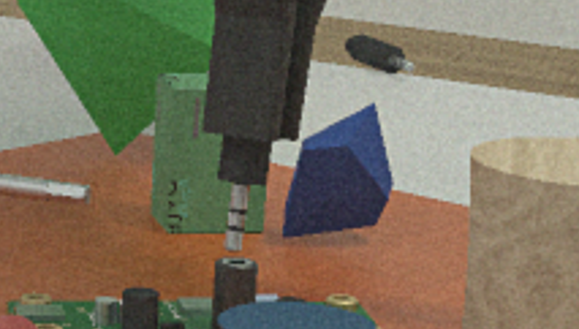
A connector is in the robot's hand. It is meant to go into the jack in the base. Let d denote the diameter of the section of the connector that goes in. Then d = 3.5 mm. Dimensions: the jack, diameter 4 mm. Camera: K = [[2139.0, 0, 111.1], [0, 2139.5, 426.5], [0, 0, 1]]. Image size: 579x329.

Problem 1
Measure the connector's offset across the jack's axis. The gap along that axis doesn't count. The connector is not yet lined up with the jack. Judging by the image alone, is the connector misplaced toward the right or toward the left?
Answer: Toward the left

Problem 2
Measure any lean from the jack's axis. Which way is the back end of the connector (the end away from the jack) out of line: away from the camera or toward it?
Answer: Away from the camera

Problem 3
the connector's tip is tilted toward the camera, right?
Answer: yes

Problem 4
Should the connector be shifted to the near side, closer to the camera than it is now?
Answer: No

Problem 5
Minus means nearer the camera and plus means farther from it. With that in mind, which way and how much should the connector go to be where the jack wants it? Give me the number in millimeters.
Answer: +4 mm

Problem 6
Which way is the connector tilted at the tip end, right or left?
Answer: Left

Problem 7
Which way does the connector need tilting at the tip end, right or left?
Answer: Right

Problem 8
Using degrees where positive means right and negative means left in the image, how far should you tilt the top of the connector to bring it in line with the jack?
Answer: -4°
